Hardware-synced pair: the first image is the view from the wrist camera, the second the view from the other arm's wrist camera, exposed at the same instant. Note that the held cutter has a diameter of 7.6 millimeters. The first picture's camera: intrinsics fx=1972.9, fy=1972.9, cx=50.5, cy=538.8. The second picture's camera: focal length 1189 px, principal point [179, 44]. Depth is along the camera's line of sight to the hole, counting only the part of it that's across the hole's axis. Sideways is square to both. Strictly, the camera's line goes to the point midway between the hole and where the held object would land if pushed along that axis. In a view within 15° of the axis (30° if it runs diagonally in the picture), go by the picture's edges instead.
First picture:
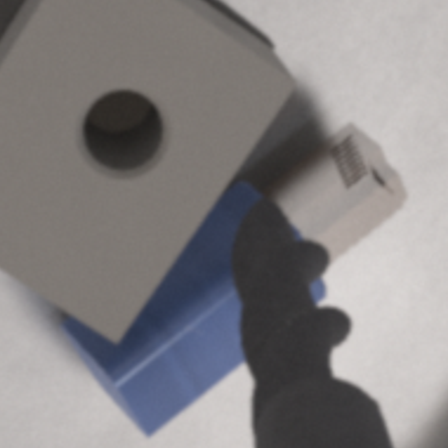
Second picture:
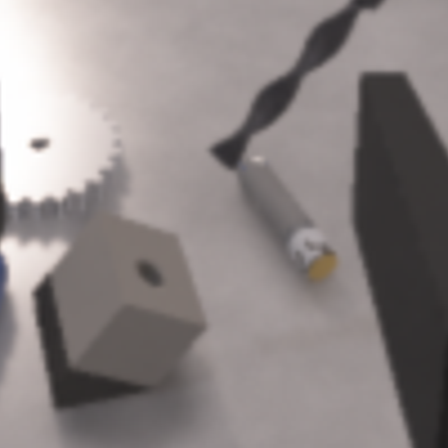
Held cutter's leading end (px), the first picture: [275, 242]
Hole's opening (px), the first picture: [123, 131]
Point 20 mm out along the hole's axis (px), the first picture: [131, 172]
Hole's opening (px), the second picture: [151, 273]
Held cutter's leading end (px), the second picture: [221, 160]
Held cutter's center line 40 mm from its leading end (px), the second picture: [332, 32]
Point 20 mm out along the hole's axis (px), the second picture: [197, 219]
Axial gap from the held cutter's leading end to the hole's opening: 41.0 mm
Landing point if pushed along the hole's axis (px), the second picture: [123, 277]
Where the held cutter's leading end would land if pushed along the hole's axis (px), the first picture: [231, 146]
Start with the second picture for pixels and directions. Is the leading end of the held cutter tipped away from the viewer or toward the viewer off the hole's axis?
Toward
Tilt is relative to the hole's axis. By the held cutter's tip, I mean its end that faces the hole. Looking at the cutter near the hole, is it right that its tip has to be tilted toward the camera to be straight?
No
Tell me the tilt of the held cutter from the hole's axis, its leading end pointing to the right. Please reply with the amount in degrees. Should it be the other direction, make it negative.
-1
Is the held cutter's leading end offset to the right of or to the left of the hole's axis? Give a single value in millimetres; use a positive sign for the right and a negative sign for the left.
-4.6
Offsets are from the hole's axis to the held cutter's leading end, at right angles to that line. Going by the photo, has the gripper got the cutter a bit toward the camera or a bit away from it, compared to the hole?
A bit toward the camera, 10.0 mm.
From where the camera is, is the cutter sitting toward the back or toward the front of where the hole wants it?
front
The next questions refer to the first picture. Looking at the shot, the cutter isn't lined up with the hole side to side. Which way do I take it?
Left
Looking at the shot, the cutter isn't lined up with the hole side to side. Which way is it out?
Right
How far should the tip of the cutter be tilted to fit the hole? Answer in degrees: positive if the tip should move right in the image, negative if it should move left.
-3°
